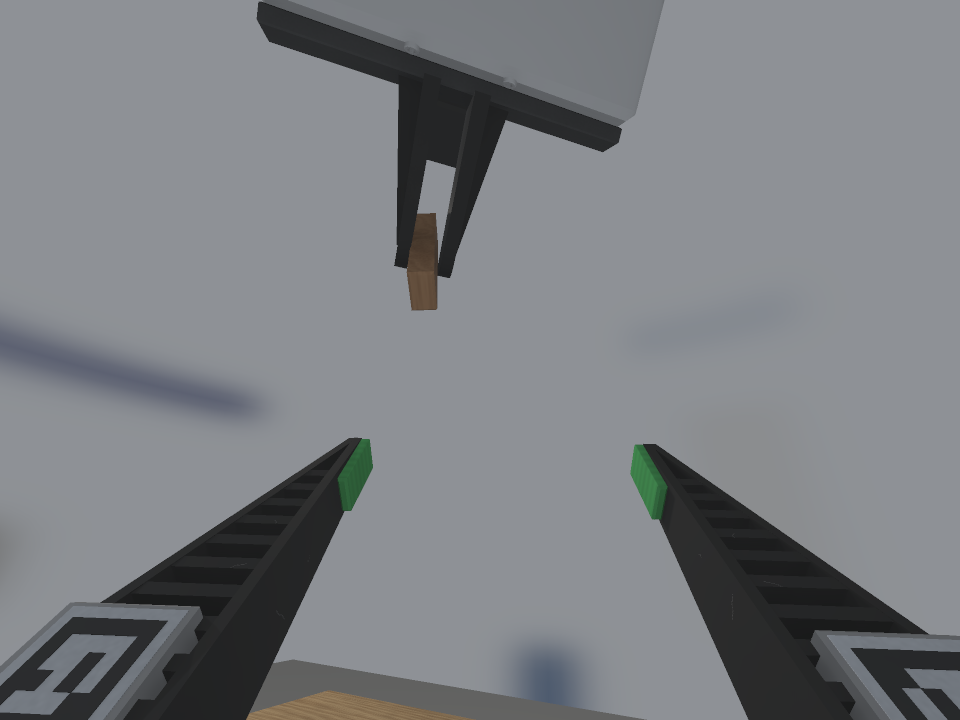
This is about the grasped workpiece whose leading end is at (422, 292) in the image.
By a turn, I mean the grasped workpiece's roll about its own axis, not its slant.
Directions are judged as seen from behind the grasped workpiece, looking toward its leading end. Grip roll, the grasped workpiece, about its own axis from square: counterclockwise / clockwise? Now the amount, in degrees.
Clockwise, 16.3°
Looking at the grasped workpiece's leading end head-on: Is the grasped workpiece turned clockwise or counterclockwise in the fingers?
Counterclockwise
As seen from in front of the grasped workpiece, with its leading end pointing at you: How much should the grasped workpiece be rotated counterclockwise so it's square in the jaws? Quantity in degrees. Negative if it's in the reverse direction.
-16.3
